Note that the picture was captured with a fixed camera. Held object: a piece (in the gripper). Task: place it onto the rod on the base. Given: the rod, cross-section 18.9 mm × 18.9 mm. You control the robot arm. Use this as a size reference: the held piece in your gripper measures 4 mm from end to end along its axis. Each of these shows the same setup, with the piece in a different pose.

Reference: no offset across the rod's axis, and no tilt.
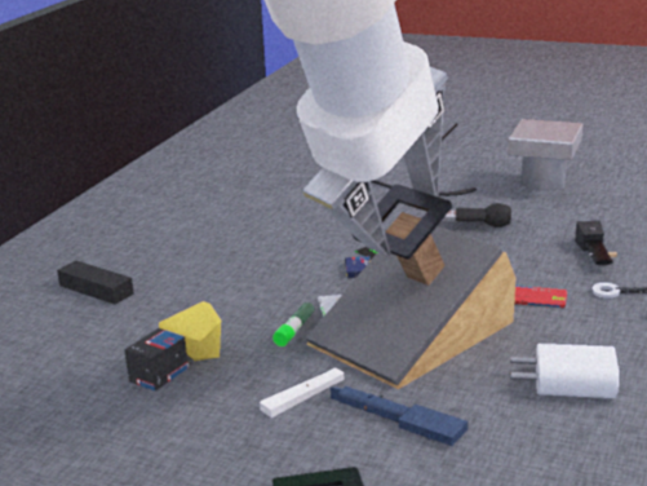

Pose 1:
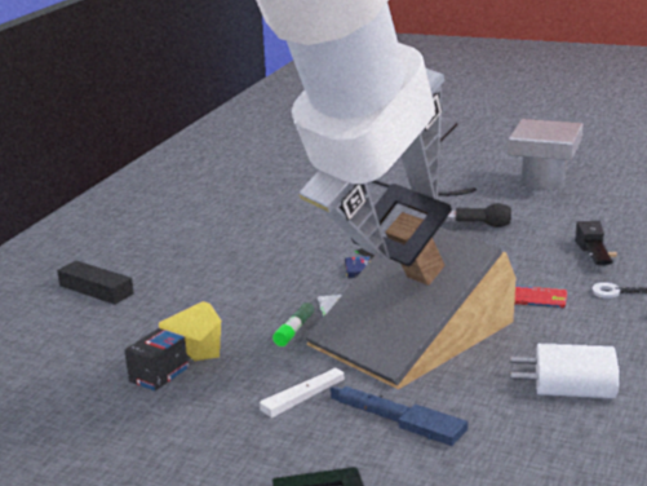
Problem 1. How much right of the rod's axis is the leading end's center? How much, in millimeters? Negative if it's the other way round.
-1.4

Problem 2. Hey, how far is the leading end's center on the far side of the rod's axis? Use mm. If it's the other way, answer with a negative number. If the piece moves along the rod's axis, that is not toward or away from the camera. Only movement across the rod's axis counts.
-4.3

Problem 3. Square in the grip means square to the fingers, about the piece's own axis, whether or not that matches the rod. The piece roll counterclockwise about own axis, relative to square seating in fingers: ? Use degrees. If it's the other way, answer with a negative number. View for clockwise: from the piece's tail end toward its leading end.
0
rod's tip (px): (404, 225)
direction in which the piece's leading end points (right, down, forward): [0.38, 0.52, 0.77]
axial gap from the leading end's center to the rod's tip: 4.7 mm

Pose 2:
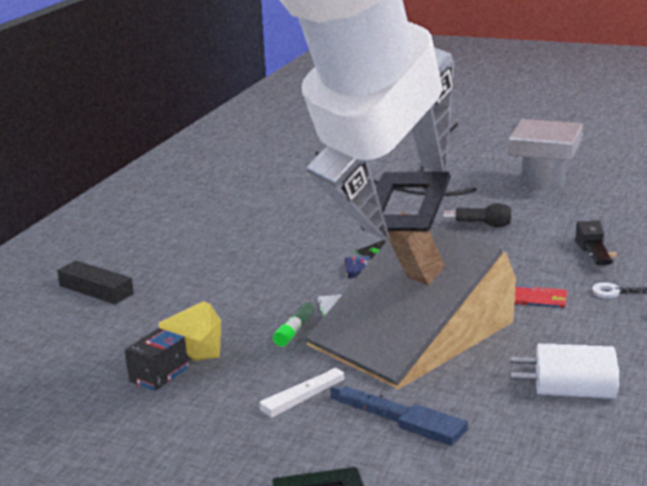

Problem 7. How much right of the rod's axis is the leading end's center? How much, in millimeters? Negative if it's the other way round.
+7.5

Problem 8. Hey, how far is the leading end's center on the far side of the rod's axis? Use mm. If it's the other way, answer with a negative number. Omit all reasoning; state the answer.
+14.1

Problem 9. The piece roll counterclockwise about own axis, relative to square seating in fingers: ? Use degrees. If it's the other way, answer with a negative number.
+20
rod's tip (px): (404, 225)
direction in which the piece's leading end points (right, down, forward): [0.40, 0.60, 0.69]
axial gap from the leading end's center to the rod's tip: 4.2 mm

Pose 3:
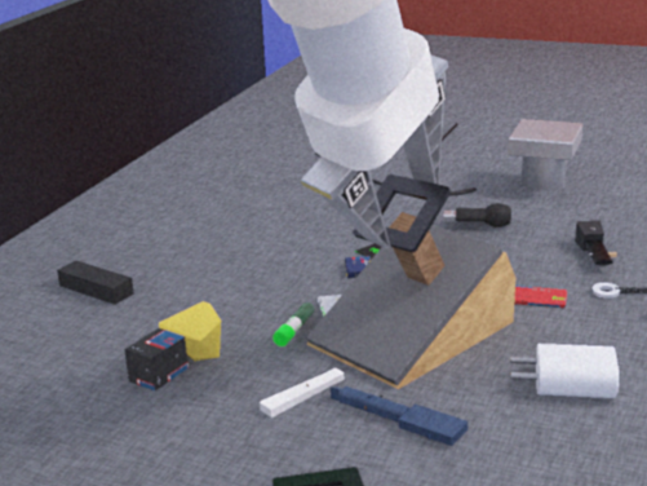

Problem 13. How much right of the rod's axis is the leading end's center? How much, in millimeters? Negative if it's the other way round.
+2.2

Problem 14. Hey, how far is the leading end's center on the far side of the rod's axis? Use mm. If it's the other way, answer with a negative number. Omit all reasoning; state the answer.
-4.0

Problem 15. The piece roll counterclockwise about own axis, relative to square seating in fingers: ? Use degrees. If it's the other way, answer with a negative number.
+5
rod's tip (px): (404, 225)
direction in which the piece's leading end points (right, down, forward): [0.46, 0.51, 0.73]
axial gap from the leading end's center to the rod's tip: 13.1 mm

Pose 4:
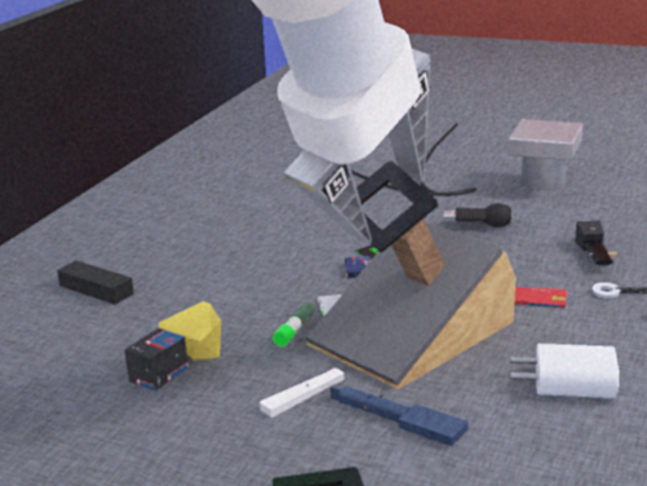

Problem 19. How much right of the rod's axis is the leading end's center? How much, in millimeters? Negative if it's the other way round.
-5.3

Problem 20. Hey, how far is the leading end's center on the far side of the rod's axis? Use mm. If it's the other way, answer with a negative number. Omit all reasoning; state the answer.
+5.8

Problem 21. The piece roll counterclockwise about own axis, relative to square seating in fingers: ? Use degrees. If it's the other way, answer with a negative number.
-15
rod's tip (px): (404, 225)
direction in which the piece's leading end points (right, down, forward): [0.29, 0.46, 0.84]
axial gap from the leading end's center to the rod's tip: 15.6 mm

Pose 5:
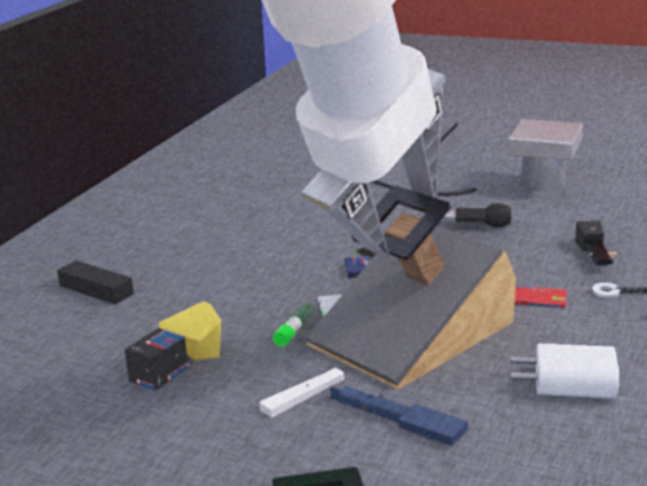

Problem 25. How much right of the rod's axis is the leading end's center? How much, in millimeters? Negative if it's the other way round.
-1.1

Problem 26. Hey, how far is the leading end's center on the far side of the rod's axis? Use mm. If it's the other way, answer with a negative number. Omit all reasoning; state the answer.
+2.3

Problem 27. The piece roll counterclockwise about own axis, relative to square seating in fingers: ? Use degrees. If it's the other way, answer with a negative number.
0
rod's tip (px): (404, 225)
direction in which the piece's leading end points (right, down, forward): [0.40, 0.60, 0.69]
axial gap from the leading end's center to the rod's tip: 0.2 mm

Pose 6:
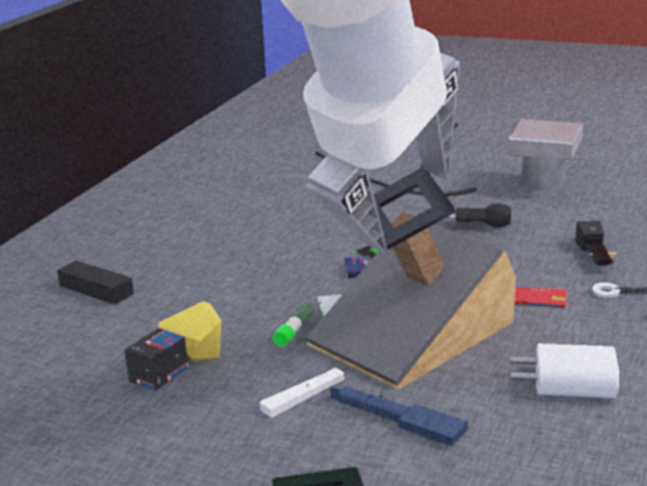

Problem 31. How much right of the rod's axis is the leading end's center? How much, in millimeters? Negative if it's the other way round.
+5.8

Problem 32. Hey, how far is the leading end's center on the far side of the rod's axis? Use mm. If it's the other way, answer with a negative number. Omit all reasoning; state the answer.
-3.2

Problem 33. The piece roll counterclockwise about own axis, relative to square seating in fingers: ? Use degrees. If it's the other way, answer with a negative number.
-29
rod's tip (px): (404, 225)
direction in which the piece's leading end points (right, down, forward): [0.39, 0.61, 0.69]
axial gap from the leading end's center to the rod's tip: 14.4 mm

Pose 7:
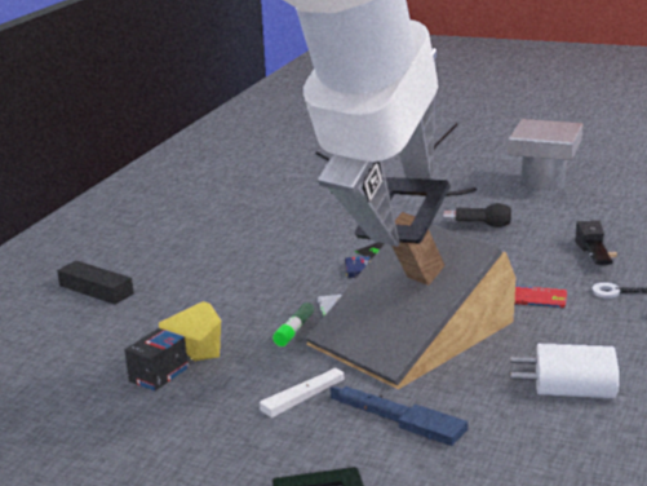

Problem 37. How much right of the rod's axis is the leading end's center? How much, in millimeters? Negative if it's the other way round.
+3.3

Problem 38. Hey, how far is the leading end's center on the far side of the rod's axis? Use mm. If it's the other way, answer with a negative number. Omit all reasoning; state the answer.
-5.3

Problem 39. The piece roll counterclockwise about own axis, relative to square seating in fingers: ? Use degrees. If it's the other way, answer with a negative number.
0
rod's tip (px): (404, 225)
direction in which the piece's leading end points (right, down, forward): [0.45, 0.59, 0.67]
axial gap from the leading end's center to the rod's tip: 16.0 mm
